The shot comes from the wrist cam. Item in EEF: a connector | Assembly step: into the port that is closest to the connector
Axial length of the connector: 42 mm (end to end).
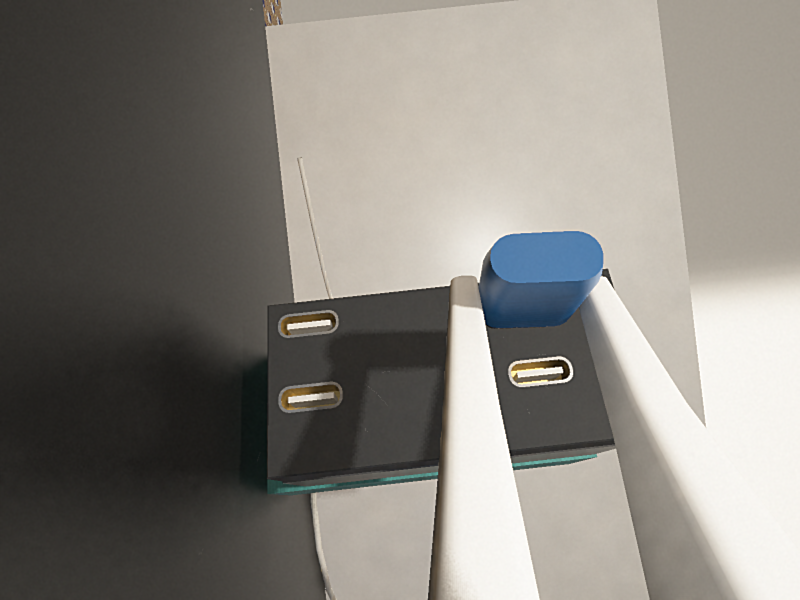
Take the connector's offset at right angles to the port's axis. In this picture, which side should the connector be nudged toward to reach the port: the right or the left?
It should be nudged toward the right.
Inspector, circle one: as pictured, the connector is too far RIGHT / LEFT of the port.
Left
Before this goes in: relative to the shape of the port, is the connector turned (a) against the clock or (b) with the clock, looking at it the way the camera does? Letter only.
b
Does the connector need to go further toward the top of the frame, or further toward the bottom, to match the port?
Further toward the bottom
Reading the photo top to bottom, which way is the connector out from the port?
Toward the top
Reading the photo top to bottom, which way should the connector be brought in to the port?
Toward the bottom
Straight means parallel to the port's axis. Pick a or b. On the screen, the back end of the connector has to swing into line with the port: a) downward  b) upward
b
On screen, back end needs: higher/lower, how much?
Higher, 3.5°
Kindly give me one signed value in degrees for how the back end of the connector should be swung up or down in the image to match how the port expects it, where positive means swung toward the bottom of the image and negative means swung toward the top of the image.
-3.5°
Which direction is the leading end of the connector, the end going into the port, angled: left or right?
right
